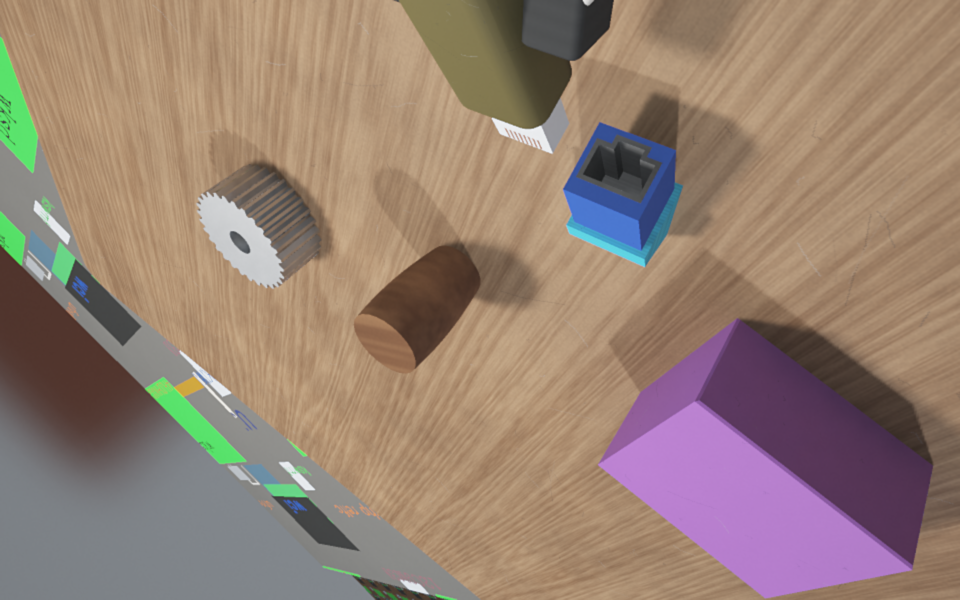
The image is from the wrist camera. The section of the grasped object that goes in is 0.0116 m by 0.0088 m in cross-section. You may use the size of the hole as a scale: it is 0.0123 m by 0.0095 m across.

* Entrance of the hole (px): (618, 170)
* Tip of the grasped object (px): (534, 129)
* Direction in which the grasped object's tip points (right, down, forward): [0.30, 0.26, 0.92]
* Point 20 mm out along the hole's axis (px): (611, 120)
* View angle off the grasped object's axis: 32.3 deg
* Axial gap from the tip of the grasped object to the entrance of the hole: 12.6 mm
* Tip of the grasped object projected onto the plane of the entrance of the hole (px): (545, 158)
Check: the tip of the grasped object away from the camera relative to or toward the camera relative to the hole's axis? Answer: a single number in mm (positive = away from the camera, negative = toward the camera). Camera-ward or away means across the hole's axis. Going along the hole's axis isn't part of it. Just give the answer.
7.1
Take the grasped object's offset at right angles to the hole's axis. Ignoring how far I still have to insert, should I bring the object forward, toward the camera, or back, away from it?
I should bring it forward.
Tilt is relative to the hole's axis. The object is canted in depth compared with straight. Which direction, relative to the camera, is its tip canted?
Toward the camera
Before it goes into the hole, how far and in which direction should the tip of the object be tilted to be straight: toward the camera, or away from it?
1.8° away from the camera
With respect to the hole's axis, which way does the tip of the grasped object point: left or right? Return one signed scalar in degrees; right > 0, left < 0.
2.0
